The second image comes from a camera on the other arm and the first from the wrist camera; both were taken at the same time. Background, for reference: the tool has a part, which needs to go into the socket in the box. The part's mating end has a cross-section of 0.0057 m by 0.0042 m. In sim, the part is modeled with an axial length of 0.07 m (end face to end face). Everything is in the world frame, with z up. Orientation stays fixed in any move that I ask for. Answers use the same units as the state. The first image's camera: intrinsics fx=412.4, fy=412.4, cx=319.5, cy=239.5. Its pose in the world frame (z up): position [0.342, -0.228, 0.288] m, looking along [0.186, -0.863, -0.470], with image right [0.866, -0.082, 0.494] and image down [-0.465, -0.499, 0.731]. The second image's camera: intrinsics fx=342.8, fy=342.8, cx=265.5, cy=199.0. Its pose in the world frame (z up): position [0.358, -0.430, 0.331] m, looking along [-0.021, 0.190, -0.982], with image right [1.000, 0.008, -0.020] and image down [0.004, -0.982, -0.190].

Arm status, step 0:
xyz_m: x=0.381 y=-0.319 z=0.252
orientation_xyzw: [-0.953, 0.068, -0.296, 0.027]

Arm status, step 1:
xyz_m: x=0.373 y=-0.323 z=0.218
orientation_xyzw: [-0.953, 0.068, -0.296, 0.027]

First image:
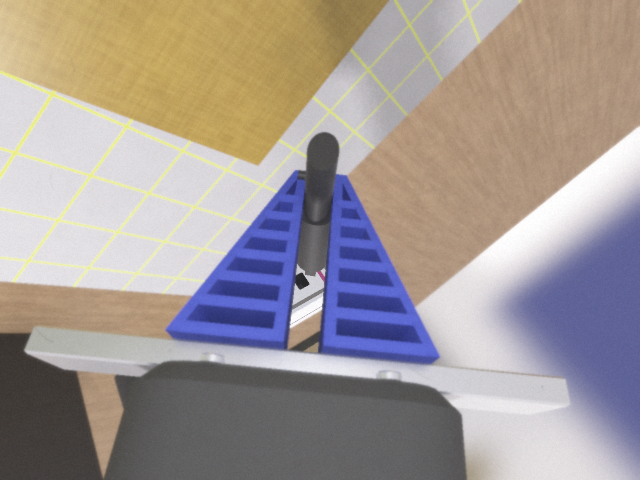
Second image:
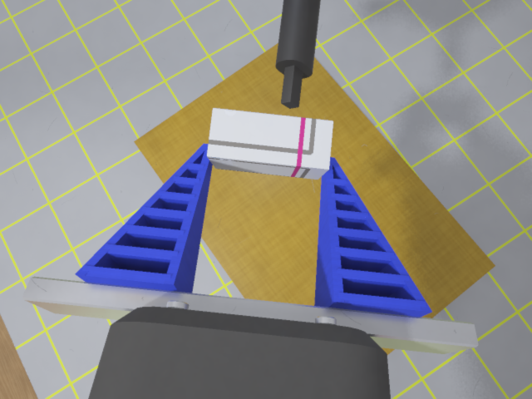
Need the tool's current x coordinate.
0.373

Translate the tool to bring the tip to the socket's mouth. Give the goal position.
x=0.368 y=-0.330 z=0.217

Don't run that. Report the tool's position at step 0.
x=0.381 y=-0.319 z=0.252
